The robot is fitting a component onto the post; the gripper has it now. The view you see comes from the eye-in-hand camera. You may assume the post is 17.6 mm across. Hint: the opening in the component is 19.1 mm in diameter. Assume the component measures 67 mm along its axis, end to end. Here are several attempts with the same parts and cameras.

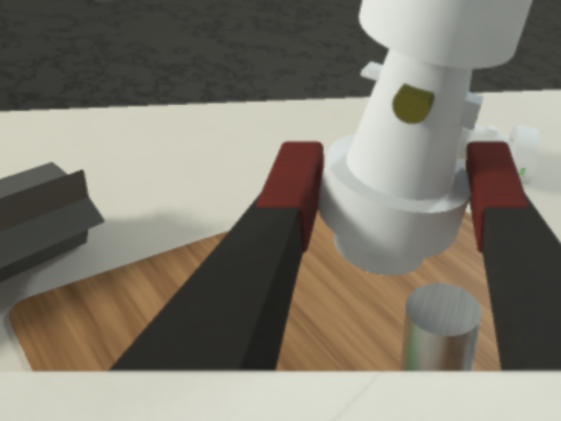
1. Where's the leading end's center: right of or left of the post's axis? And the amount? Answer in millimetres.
Left, 16 mm

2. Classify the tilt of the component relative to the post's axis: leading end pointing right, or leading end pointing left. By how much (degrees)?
Left, 10°

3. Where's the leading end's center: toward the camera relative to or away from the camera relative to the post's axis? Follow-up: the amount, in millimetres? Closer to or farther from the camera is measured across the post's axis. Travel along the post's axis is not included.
Away, 6 mm

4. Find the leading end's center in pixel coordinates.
(379, 244)

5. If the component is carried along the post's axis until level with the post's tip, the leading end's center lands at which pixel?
(376, 284)

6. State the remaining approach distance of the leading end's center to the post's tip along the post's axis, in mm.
12 mm

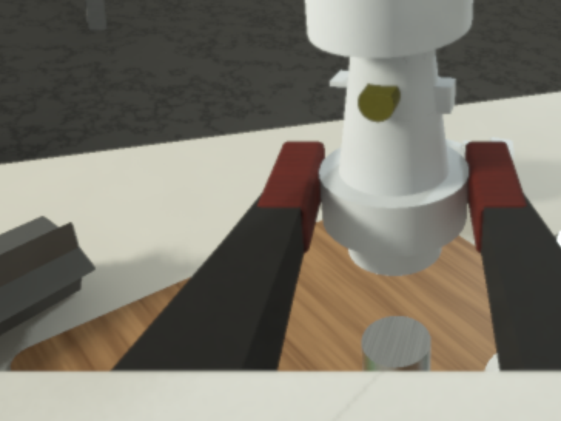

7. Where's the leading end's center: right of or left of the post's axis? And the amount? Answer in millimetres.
0 mm

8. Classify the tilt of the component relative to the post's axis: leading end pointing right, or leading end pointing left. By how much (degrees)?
0°

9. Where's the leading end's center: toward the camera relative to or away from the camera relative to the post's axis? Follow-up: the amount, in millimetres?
0 mm

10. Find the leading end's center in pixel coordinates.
(395, 247)

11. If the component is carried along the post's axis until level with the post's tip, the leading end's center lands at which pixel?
(396, 340)

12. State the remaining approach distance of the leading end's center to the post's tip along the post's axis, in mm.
29 mm

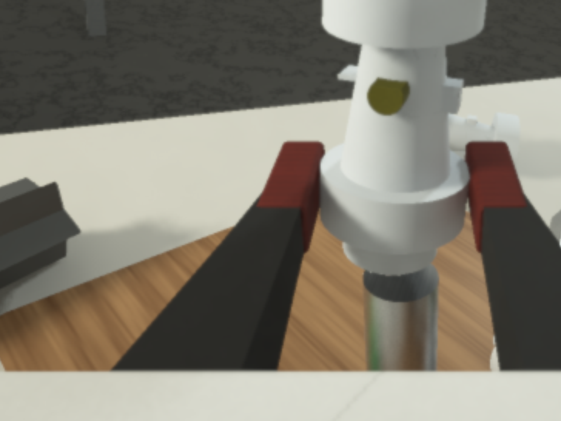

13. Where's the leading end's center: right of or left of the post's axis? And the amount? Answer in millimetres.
Left, 2 mm

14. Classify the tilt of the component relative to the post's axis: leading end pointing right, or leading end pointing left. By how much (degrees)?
Left, 4°

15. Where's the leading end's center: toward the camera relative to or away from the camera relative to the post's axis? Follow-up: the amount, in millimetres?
Away, 4 mm

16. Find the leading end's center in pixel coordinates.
(390, 247)

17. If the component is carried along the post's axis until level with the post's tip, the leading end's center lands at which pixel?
(390, 267)

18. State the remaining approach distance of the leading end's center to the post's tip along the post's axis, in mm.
6 mm

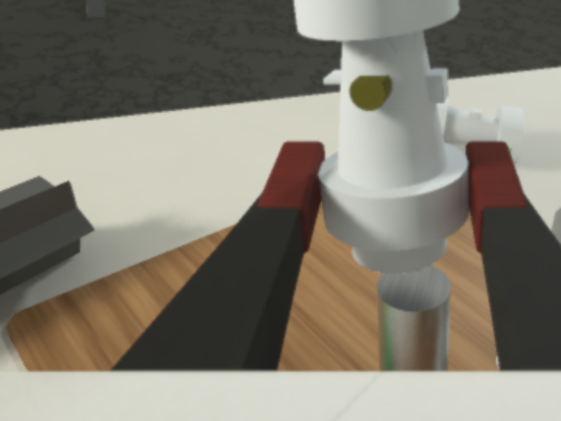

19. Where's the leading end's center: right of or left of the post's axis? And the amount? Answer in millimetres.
Left, 3 mm

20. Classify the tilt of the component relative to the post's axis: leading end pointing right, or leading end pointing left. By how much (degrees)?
Right, 4°

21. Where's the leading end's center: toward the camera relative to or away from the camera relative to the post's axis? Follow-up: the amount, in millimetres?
0 mm

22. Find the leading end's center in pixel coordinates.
(399, 247)

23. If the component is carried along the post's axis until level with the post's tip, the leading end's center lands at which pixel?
(399, 284)

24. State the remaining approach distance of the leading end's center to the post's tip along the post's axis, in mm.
11 mm

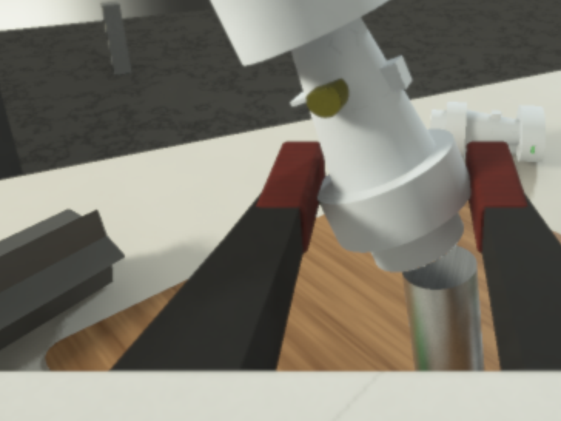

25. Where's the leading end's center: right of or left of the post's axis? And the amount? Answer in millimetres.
Left, 4 mm

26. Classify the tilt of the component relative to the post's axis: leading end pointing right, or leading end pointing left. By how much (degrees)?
Right, 16°

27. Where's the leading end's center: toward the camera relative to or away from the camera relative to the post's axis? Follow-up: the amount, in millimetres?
0 mm

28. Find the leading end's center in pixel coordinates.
(419, 243)

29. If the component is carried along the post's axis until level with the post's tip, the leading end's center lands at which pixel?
(422, 267)

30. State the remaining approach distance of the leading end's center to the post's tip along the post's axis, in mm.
7 mm

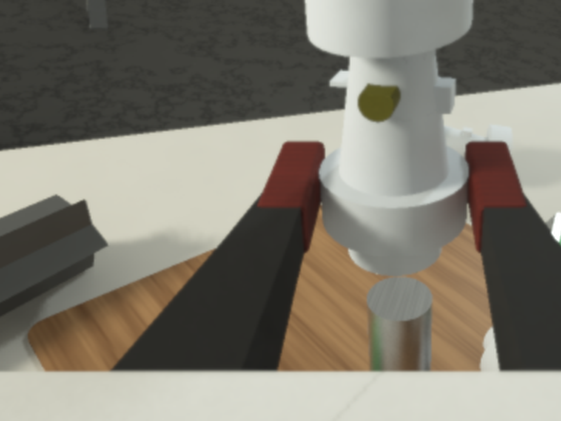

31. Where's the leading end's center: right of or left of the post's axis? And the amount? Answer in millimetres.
Left, 1 mm

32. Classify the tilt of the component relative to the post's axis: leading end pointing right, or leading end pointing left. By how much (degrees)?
0°

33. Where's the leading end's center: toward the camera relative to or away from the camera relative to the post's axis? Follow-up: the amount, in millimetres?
Toward, 12 mm

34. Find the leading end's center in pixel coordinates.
(395, 247)

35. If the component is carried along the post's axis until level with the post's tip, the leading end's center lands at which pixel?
(396, 328)

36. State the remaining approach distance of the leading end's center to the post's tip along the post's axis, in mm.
25 mm

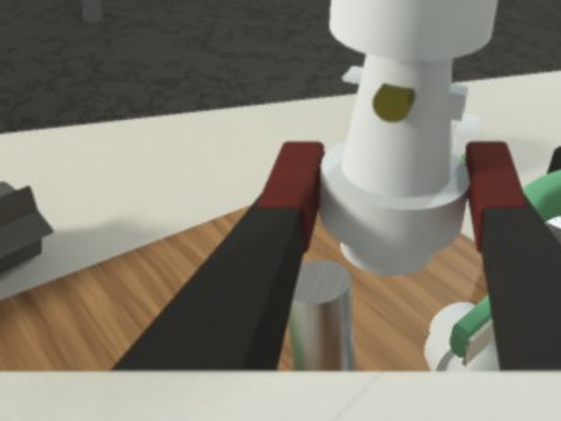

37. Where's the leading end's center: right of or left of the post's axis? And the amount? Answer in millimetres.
Right, 18 mm

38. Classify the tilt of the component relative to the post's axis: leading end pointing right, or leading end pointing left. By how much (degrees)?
Left, 6°

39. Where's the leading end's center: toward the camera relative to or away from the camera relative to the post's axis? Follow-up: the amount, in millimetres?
Toward, 13 mm

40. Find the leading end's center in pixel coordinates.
(387, 246)

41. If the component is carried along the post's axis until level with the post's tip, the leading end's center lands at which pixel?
(388, 309)

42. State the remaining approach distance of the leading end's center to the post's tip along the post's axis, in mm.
19 mm

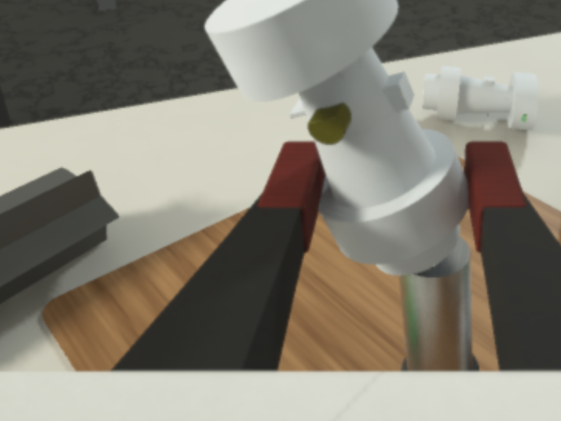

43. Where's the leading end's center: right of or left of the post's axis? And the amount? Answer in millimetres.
Left, 4 mm

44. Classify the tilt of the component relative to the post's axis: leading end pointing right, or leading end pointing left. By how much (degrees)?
Right, 17°

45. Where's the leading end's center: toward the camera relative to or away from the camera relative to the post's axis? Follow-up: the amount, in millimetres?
Toward, 1 mm

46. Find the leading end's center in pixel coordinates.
(416, 241)

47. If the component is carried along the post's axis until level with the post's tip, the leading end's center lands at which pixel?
(417, 255)

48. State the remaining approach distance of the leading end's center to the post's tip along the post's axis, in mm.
4 mm
